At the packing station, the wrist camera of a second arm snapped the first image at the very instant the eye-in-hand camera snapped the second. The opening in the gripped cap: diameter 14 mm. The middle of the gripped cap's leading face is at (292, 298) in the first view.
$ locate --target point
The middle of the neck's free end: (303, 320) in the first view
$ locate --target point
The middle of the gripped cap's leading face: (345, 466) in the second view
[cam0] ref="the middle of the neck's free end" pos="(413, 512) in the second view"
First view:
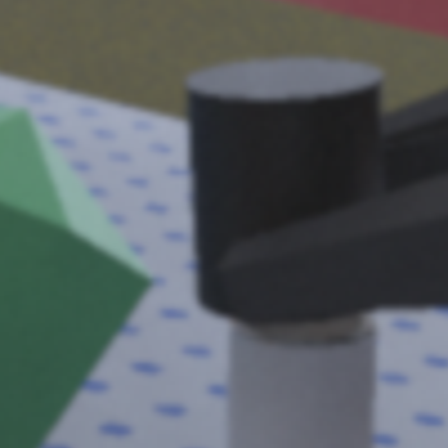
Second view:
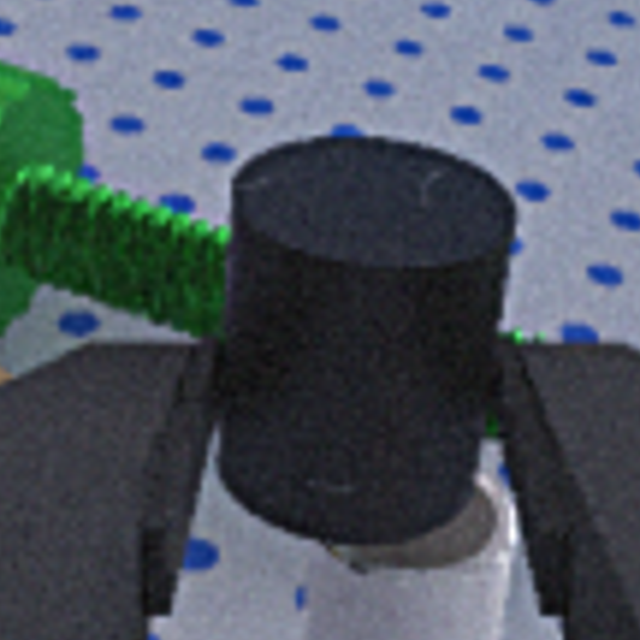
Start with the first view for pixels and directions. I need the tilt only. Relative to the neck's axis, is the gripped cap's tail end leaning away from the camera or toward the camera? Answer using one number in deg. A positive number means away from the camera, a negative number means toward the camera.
2

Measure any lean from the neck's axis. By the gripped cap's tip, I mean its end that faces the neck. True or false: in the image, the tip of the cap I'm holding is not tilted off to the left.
True

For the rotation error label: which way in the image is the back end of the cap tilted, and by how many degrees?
Left, 3°

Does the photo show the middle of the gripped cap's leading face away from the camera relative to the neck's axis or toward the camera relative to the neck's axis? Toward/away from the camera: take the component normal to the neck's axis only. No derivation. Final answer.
Toward

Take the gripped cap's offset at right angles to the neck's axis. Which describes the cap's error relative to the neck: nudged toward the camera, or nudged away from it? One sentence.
It's nudged toward the camera.
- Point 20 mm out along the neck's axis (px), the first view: (308, 100)
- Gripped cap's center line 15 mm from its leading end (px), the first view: (285, 128)
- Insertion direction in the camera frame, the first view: [-0.03, 0.91, 0.42]
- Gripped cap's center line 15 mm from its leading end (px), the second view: (368, 262)
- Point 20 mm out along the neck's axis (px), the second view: (441, 253)
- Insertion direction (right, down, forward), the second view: [-0.06, 0.83, 0.56]
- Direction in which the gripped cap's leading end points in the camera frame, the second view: [-0.09, 0.86, 0.50]
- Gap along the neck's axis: 0.35 cm
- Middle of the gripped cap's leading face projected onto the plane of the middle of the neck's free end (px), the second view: (342, 508)
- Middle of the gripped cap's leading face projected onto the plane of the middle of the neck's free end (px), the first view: (291, 336)
